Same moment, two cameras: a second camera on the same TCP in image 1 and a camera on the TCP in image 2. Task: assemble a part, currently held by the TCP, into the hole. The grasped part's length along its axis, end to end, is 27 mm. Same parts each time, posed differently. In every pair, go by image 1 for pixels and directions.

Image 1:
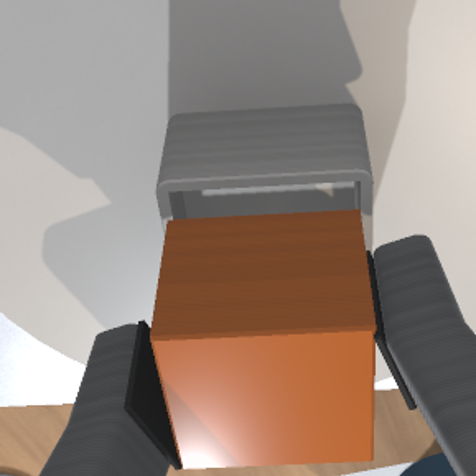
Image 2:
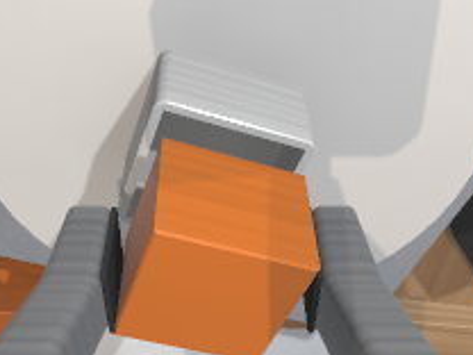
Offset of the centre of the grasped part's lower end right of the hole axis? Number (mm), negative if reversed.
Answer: -0.1
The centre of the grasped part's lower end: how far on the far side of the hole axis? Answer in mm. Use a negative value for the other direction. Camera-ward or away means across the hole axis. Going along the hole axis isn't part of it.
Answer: -0.6
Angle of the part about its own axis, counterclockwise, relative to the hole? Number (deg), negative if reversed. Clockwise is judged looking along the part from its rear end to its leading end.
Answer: 0
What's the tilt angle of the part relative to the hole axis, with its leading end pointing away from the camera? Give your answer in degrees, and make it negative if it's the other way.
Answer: 0
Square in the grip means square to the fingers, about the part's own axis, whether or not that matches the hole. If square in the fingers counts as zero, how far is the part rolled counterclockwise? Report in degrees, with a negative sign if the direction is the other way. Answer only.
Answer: -19
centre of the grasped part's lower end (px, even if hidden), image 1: (270, 282)
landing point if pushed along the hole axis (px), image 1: (270, 256)
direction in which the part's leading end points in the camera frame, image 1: [0.00, -0.65, 0.76]

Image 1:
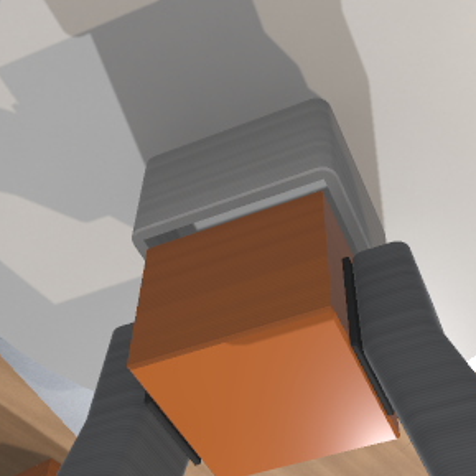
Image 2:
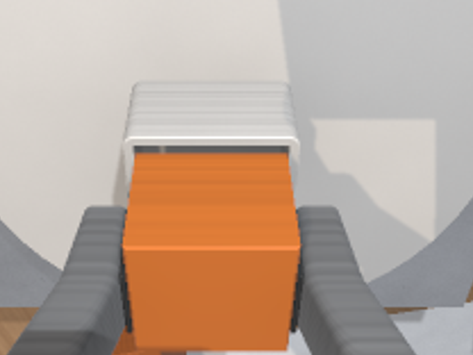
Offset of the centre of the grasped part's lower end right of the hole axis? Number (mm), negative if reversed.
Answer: 0.0
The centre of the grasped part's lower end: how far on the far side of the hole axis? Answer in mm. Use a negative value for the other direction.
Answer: 0.0
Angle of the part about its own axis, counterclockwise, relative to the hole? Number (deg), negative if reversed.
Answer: 0
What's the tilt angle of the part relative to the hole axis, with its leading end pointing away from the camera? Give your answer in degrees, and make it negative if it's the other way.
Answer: 0
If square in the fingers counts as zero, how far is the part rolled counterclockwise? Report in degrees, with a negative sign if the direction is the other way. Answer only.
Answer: 0
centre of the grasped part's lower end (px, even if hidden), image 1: (269, 283)
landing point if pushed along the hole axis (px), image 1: (269, 277)
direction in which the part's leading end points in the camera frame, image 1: [0.00, -0.65, 0.76]

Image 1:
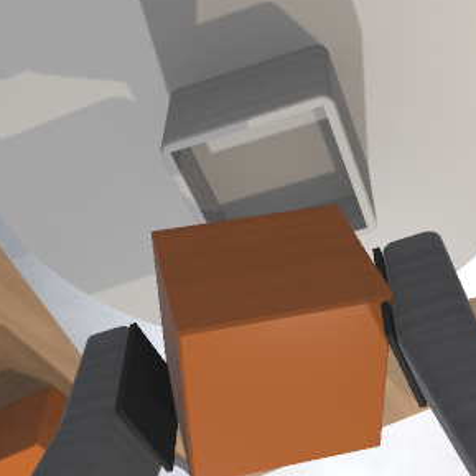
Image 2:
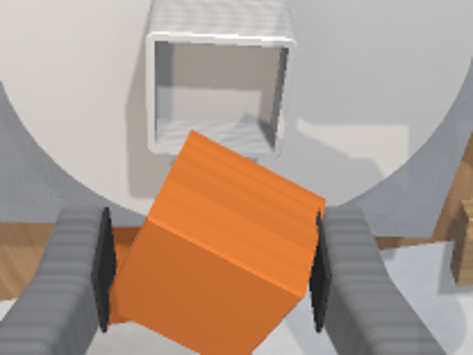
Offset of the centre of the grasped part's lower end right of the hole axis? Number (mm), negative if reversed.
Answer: -4.5
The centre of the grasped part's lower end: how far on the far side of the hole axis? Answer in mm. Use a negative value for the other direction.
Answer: -3.9
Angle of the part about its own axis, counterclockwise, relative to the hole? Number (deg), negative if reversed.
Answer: -20
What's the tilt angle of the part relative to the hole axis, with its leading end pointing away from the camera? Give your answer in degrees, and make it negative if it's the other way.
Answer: 7
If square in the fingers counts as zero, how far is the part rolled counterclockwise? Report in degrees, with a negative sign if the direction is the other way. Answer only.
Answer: -23
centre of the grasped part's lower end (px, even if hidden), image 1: (248, 291)
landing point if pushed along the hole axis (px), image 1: (251, 176)
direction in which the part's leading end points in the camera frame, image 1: [-0.25, -0.54, 0.81]

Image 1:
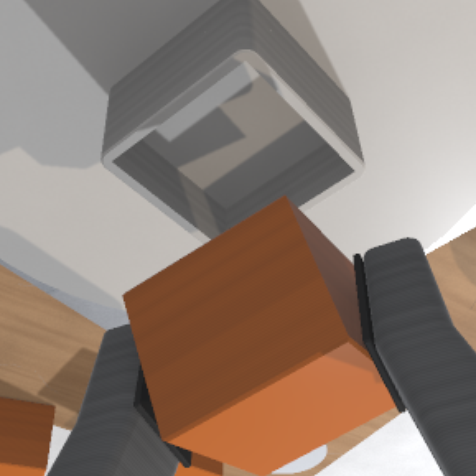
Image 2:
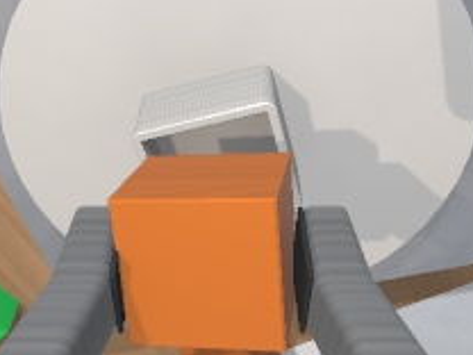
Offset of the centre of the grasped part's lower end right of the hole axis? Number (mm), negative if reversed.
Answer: 0.9
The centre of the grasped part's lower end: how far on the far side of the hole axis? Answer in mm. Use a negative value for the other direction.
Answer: 5.6
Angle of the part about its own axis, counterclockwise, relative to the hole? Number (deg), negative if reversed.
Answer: -9
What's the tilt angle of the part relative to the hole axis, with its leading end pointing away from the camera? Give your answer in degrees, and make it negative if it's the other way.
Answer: -10
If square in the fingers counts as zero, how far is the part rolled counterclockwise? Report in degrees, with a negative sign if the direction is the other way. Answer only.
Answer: 5
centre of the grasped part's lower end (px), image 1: (247, 279)
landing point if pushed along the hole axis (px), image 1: (241, 188)
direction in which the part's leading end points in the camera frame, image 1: [-0.32, -0.77, 0.55]

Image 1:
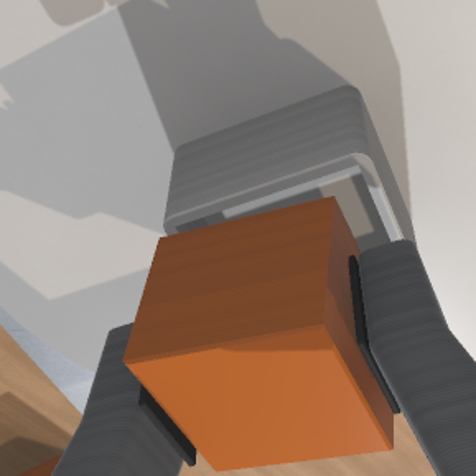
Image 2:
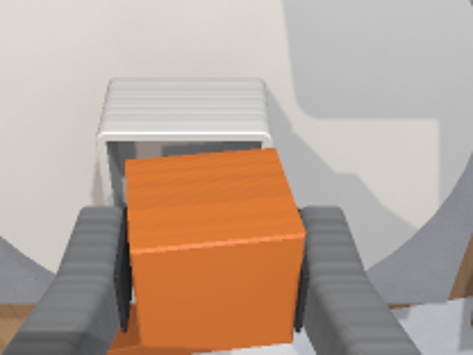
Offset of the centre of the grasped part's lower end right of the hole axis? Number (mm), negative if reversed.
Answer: -3.5
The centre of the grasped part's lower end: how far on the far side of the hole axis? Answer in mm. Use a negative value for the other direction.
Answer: 0.7
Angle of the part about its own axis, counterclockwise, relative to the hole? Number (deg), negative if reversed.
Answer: 0
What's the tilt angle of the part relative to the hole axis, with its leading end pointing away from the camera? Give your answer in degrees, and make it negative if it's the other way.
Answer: -4
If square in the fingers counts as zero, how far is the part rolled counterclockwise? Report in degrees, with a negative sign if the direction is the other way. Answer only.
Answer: 0
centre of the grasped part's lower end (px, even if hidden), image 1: (280, 278)
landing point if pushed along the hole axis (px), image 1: (280, 268)
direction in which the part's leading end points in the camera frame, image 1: [0.11, -0.70, 0.71]
